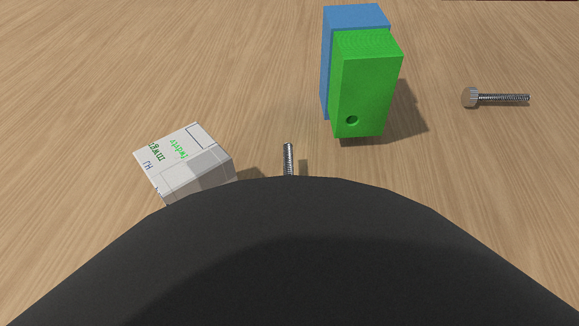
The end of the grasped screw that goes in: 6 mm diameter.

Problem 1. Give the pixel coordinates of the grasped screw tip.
(287, 145)
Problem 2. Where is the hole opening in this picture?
(352, 120)
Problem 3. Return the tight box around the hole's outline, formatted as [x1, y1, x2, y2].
[346, 116, 357, 125]
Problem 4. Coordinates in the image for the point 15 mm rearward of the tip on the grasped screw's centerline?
(288, 164)
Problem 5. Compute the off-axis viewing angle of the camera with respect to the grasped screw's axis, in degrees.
45
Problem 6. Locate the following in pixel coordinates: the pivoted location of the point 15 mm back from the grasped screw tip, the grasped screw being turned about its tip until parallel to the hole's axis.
(289, 164)
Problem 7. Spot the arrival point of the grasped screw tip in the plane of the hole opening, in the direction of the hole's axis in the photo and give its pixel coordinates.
(286, 134)
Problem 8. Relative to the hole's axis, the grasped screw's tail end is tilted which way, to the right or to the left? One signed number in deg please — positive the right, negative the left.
-2
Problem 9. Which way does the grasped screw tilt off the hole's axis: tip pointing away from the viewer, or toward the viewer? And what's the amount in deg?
1° away
